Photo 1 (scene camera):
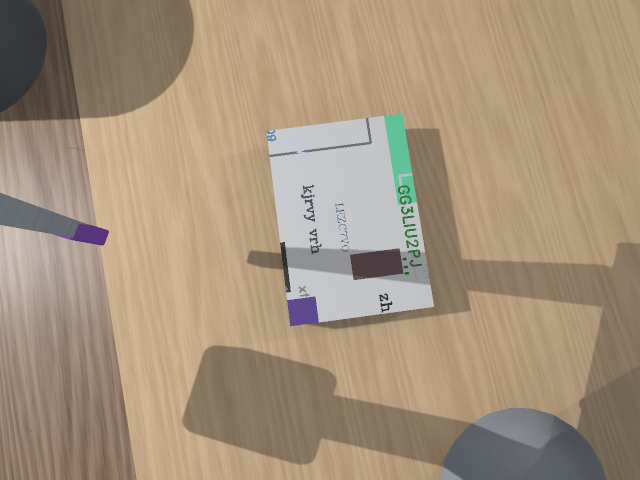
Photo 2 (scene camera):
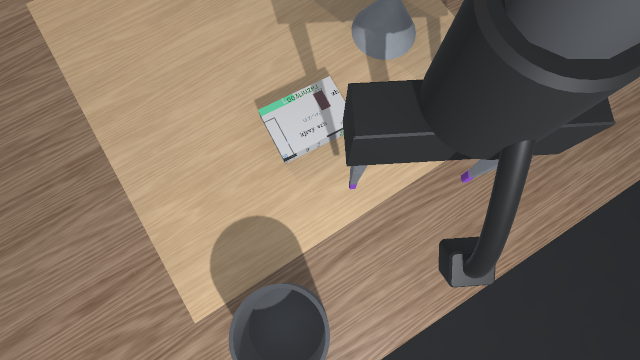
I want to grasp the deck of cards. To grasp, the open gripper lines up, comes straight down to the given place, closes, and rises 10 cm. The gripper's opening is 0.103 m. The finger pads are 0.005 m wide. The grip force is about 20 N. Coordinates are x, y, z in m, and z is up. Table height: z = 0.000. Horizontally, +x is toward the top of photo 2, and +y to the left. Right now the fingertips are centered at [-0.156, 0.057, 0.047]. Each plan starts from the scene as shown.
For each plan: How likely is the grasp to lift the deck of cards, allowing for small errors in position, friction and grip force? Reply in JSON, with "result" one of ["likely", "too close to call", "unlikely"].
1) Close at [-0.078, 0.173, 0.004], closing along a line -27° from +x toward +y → {"result": "unlikely"}
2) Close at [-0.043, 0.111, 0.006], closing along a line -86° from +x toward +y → {"result": "unlikely"}
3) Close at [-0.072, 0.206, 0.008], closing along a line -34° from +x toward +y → {"result": "unlikely"}
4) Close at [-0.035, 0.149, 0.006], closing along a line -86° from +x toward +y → {"result": "unlikely"}
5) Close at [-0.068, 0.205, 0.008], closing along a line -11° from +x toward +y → {"result": "unlikely"}
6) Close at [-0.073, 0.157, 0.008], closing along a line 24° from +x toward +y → {"result": "likely"}
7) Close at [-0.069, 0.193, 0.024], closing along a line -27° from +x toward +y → {"result": "unlikely"}
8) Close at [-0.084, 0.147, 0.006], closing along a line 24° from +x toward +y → {"result": "likely"}
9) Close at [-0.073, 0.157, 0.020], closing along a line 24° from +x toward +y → {"result": "unlikely"}
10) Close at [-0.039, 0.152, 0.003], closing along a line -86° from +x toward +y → {"result": "unlikely"}
